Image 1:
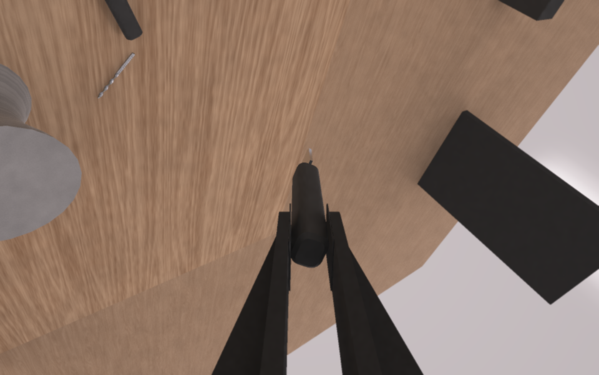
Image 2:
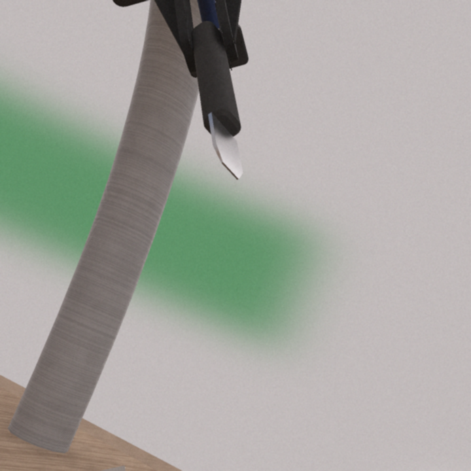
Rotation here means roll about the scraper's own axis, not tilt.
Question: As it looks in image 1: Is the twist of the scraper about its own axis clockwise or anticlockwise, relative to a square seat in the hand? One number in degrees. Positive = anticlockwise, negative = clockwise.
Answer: -21

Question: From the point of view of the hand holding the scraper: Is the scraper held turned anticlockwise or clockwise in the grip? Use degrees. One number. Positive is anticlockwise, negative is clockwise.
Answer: -21

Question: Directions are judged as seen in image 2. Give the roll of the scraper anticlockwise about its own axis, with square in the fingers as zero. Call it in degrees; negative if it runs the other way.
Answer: 21

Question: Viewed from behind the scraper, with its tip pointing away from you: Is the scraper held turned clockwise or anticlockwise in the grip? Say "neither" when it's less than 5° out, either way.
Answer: clockwise
